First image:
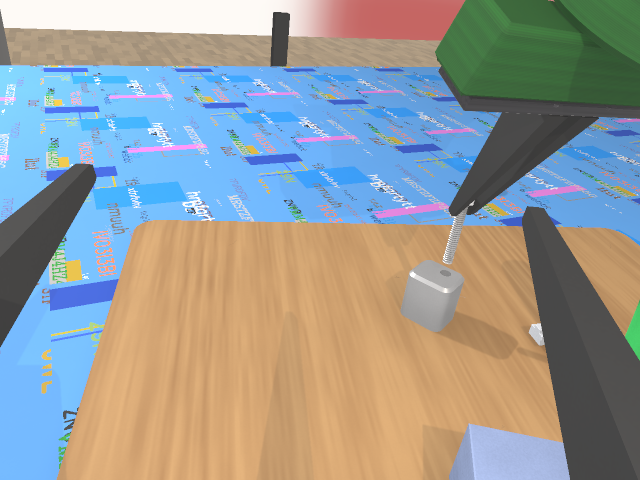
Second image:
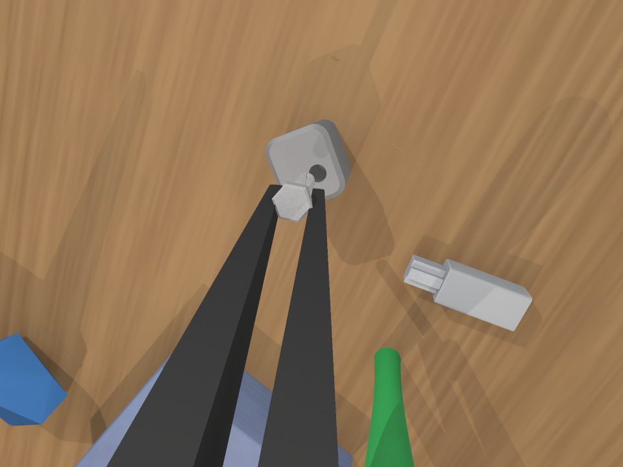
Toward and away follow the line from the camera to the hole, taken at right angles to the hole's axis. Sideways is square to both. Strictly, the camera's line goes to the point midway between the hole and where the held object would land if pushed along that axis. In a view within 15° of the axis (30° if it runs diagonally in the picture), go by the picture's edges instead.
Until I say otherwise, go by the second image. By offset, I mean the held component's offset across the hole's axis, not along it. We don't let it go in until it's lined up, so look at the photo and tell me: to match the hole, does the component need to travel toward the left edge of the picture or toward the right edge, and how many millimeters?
Toward the right edge, 3 mm
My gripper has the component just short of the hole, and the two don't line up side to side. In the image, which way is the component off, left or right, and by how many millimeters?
Left, 3 mm
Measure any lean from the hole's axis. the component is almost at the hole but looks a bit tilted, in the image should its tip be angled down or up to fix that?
its tip should be angled up.
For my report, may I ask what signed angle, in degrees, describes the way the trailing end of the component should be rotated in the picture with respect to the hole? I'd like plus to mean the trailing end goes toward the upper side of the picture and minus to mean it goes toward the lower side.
-3.3°
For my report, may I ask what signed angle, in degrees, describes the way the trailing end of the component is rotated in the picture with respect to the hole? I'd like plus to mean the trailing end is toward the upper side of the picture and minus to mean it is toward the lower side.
+3.3°
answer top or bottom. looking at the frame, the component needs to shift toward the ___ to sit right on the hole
top
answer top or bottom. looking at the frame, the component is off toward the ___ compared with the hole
bottom
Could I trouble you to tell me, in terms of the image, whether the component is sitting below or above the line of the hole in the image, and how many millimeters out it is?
Below, 1 mm
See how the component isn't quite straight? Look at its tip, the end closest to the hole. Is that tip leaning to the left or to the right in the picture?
Left
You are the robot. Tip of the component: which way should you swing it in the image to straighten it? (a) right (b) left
a
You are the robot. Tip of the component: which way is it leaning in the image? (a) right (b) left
b
